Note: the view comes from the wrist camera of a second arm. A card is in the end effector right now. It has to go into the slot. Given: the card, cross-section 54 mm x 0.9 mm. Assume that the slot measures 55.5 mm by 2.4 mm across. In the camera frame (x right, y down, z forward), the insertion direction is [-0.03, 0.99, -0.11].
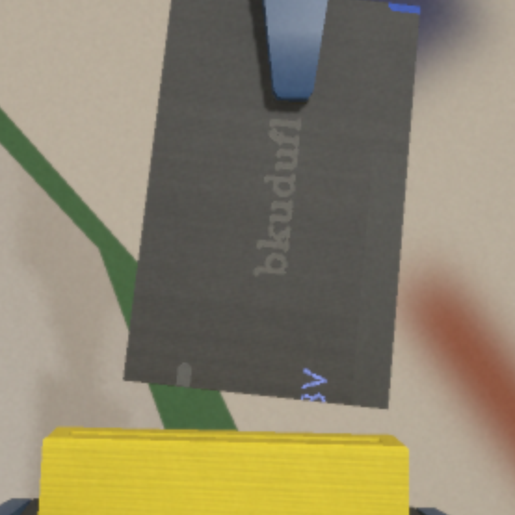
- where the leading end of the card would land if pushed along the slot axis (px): [255, 418]
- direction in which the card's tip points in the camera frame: [-0.11, 0.99, -0.12]

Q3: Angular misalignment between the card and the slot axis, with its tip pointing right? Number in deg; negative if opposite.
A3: -5

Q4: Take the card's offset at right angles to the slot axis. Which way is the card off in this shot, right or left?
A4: It's off to the right.

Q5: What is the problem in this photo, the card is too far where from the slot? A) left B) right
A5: B

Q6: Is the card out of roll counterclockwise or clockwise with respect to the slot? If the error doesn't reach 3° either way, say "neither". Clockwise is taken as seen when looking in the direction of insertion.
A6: neither

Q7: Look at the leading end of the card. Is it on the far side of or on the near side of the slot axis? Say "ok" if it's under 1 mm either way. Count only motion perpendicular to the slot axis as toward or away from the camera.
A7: far side

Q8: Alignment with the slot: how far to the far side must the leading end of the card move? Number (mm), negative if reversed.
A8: -16.3
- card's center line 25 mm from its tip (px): [268, 271]
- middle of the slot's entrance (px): [226, 436]
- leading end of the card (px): [255, 394]

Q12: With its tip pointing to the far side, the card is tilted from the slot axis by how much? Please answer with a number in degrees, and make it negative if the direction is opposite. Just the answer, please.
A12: -1
